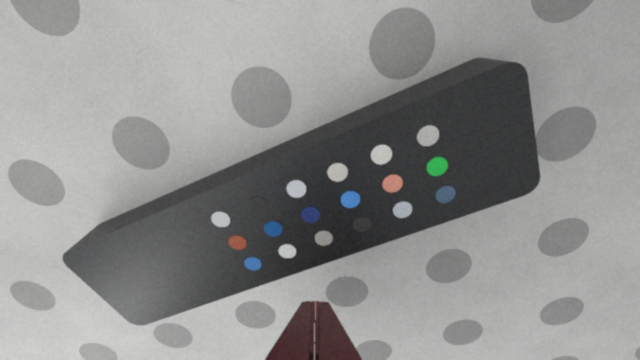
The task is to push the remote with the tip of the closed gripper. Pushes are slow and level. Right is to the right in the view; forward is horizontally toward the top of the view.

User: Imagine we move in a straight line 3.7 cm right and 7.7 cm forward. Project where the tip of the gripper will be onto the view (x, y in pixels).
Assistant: (416, 155)

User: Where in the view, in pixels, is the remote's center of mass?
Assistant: (285, 211)

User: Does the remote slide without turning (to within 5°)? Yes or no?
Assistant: No
